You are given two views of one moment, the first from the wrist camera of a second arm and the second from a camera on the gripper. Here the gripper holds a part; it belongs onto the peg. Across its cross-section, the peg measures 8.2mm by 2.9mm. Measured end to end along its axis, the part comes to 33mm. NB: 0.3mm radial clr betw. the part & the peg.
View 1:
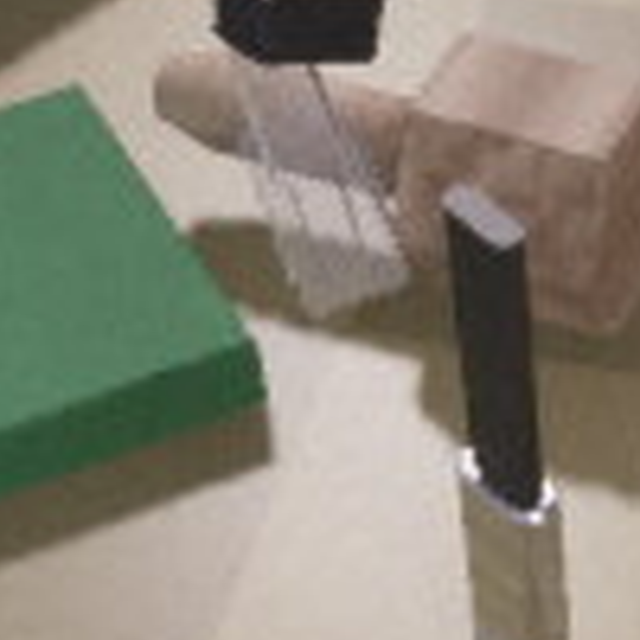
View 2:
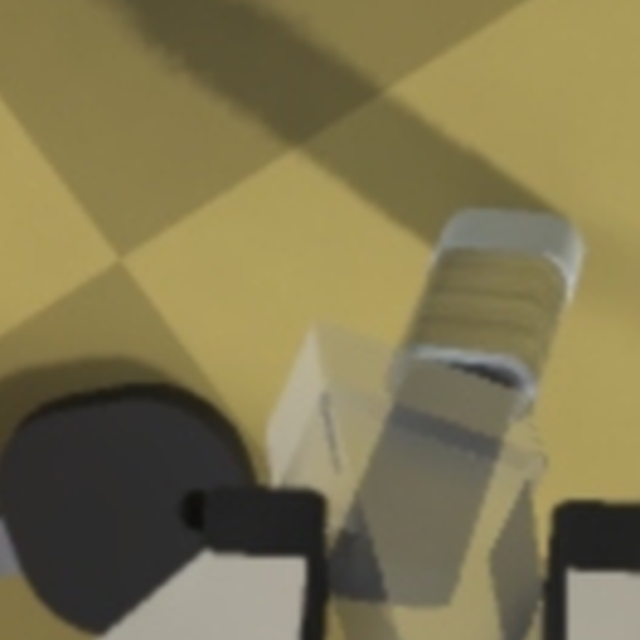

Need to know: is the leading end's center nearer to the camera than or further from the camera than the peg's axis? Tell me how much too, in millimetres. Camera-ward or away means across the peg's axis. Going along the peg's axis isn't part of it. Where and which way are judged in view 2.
12.0 mm nearer

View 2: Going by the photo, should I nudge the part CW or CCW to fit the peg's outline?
Nudge it 22° CCW.

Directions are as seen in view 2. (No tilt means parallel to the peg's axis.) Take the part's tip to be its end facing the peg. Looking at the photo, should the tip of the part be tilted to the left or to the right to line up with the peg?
To the right.

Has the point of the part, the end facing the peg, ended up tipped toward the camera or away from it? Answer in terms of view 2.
Away from it

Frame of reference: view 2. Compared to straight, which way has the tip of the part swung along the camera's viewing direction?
Away from the camera
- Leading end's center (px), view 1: (343, 262)
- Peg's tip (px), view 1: (482, 215)
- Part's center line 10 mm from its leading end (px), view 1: (299, 139)
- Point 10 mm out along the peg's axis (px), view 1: (472, 107)
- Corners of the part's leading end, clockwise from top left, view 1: (273, 241), (374, 207), (415, 284), (309, 321)
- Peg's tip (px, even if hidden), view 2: (387, 583)
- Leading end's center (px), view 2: (395, 414)
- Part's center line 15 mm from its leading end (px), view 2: (423, 532)
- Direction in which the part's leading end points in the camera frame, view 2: [-0.08, -0.50, 0.86]
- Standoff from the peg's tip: 2.1 mm
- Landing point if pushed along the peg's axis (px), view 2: (401, 398)
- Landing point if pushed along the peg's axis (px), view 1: (346, 285)

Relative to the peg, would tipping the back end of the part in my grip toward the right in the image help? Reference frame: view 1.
Yes

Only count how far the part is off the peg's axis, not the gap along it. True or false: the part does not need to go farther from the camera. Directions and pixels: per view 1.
False

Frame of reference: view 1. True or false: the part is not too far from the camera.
True
